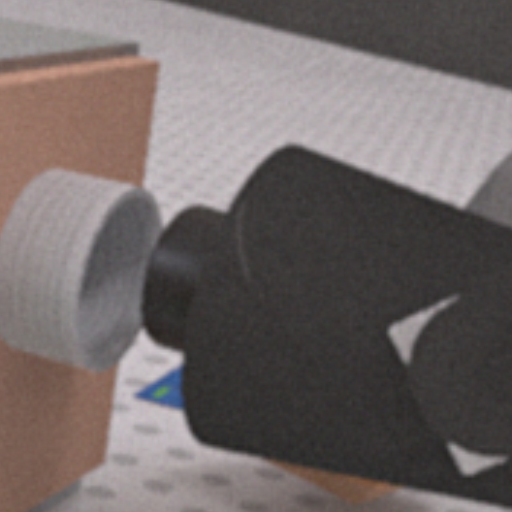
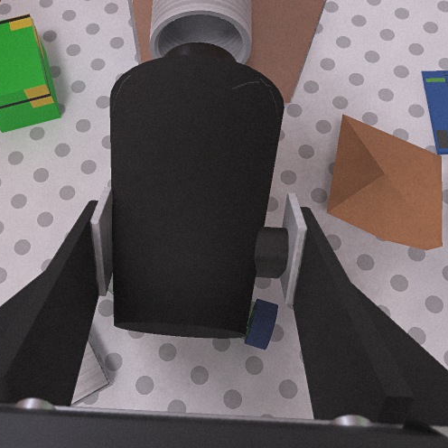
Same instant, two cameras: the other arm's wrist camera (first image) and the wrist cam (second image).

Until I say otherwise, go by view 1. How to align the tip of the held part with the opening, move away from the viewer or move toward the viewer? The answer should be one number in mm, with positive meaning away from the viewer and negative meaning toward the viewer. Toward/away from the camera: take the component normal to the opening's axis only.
+1
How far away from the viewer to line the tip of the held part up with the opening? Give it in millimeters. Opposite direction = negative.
+1
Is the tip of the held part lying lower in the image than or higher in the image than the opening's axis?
Higher
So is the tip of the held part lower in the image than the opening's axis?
No
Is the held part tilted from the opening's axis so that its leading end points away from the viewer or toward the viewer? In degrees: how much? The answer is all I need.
Away, 1°
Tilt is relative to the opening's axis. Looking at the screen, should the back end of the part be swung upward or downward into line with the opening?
upward
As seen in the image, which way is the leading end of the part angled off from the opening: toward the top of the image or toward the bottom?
top
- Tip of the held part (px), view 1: (175,274)
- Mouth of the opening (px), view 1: (120,280)
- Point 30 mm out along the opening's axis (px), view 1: (306,328)
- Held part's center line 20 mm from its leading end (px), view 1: (299,311)
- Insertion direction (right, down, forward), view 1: [-0.84, -0.26, 0.47]
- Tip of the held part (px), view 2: (199,68)
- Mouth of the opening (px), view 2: (200,49)
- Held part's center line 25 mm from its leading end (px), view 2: (192,151)
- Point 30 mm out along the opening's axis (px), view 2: (196,143)
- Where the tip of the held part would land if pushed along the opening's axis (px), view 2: (200,42)
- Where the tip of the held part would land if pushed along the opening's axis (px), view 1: (123,261)
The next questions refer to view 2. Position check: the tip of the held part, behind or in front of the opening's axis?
In front
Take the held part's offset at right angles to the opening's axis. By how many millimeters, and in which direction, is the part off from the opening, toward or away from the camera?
3 mm toward the camera
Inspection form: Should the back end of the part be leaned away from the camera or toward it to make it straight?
The back end should be leaned 2° toward the camera.
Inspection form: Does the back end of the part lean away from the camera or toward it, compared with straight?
The back end leans 2° away from the camera.
